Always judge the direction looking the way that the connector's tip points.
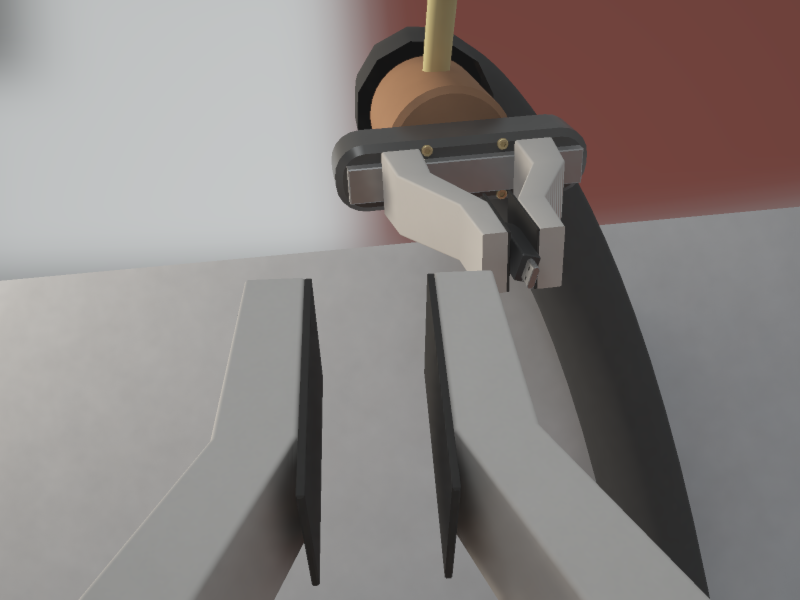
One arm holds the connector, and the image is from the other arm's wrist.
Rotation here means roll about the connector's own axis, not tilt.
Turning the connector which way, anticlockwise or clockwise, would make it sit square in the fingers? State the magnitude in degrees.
17° clockwise
